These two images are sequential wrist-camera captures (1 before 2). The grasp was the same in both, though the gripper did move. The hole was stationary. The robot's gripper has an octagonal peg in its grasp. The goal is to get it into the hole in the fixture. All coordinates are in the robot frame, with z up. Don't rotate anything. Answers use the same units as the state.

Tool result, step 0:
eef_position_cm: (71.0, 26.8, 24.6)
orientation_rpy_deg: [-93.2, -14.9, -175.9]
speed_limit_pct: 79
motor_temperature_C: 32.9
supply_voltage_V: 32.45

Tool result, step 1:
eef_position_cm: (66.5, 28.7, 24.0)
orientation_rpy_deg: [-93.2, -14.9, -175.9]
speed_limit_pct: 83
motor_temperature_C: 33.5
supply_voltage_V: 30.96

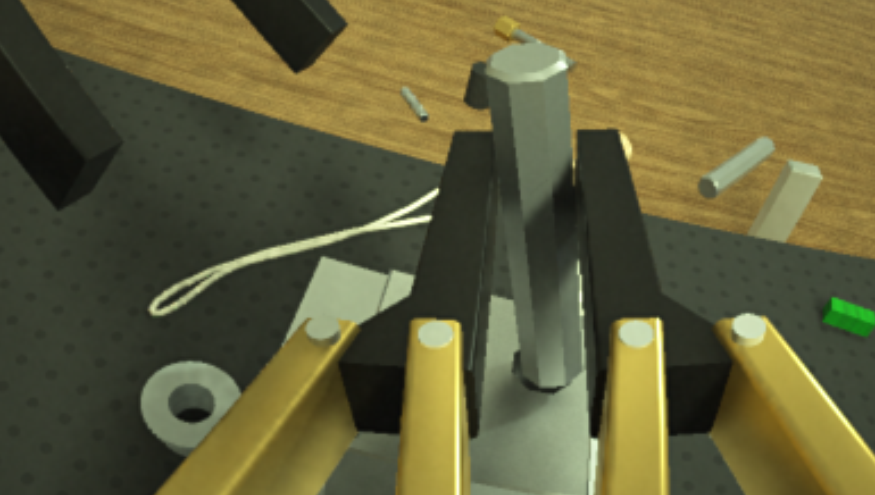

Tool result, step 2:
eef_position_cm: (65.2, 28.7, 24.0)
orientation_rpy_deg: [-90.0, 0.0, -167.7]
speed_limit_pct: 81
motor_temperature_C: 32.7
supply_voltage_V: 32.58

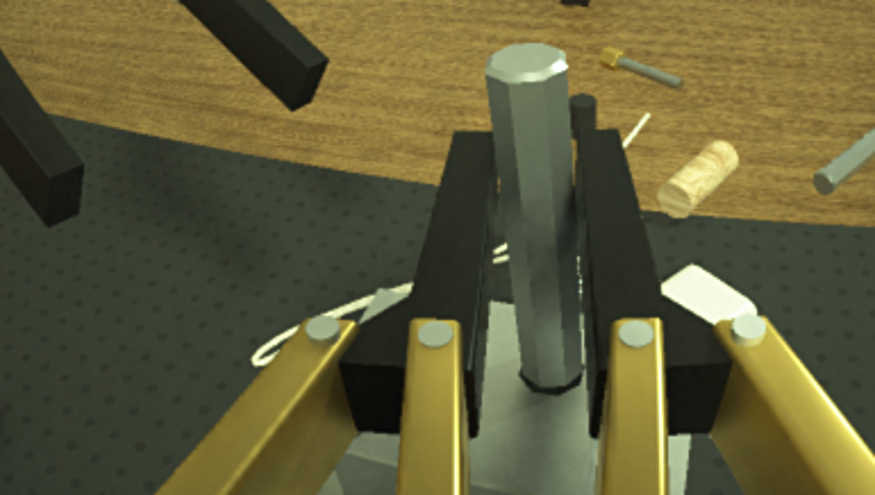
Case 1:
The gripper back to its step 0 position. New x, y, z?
(71.0, 26.8, 24.6)
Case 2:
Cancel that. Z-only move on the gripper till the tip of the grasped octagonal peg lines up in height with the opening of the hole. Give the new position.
(65.2, 28.7, 23.9)
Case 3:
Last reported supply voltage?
32.58 V
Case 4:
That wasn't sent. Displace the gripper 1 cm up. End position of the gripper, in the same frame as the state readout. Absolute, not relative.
(65.2, 28.7, 25.0)
